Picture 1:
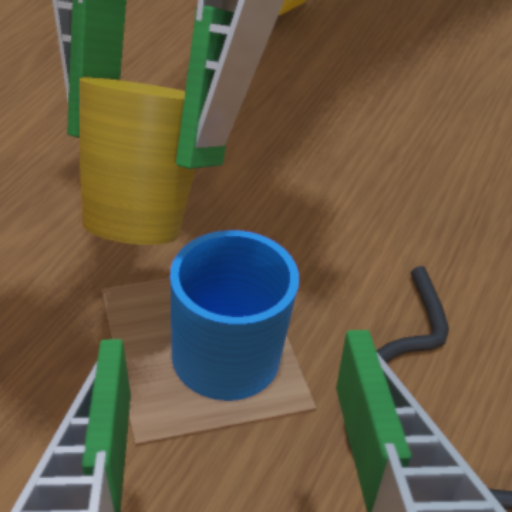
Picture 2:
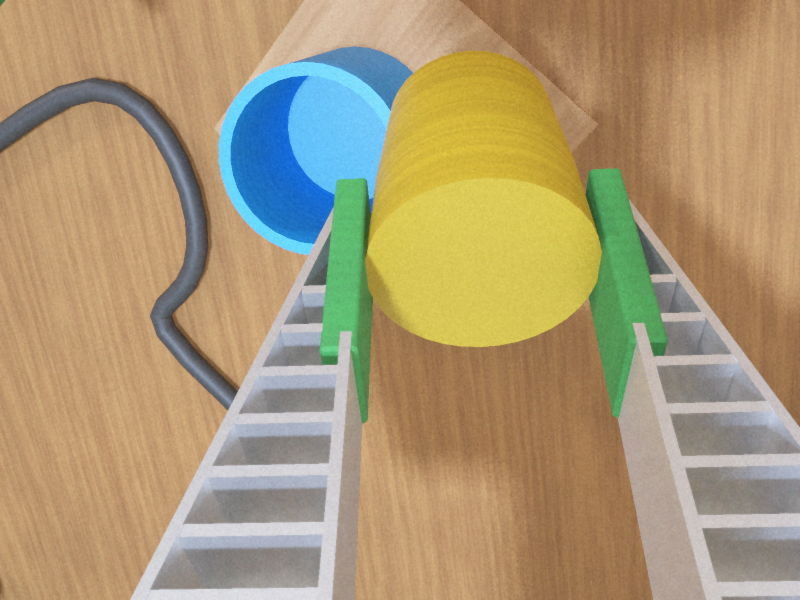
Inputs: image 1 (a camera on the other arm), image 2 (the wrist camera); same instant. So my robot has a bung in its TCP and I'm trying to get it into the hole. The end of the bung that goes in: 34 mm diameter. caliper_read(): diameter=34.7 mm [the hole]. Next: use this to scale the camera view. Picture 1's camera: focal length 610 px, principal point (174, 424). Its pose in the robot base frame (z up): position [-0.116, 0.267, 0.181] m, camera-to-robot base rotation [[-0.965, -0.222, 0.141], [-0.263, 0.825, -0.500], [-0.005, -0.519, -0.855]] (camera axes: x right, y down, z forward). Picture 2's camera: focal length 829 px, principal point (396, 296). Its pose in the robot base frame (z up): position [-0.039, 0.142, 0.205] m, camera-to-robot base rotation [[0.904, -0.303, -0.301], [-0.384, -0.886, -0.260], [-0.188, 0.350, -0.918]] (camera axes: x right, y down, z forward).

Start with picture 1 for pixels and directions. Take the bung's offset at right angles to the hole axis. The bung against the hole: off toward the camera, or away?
away
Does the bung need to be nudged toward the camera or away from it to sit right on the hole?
Toward it
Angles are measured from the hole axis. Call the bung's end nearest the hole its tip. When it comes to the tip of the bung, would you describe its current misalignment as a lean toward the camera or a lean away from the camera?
Toward
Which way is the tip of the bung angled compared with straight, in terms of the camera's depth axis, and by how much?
Toward the camera, 26°
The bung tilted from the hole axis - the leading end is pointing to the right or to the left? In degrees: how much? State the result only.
8 degrees left
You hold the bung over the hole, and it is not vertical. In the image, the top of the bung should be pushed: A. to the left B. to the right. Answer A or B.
A
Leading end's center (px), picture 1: (130, 229)
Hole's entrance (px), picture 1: (234, 274)
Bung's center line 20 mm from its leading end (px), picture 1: (137, 161)
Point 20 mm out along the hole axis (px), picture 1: (239, 222)
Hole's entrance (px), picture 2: (310, 162)
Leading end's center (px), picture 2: (469, 123)
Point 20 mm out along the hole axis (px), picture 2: (279, 185)
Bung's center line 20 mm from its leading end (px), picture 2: (475, 192)
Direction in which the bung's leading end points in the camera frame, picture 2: [0.01, -0.72, 0.69]
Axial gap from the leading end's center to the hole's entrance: 7.0 mm
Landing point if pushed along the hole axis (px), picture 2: (473, 117)
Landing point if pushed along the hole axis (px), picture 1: (132, 246)
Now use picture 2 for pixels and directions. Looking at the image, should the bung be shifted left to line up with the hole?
Yes
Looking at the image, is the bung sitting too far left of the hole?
No
